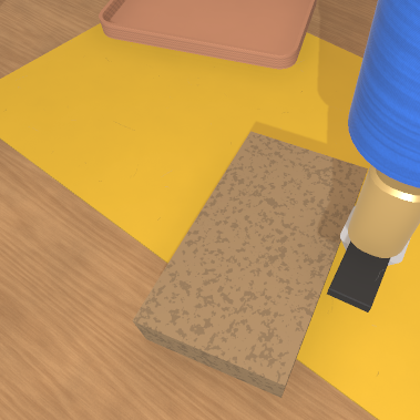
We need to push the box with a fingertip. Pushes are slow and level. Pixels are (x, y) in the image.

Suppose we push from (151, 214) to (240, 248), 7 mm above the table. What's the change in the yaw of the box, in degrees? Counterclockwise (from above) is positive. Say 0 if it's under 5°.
0
